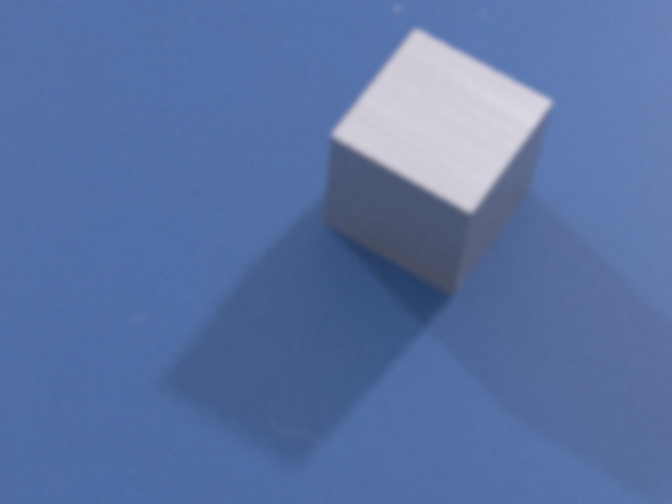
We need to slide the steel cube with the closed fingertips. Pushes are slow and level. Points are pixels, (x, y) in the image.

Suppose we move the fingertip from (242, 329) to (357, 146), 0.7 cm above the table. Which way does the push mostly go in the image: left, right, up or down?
up

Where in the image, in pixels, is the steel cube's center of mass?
(434, 163)

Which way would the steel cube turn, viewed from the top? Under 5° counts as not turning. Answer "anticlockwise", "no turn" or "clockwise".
clockwise
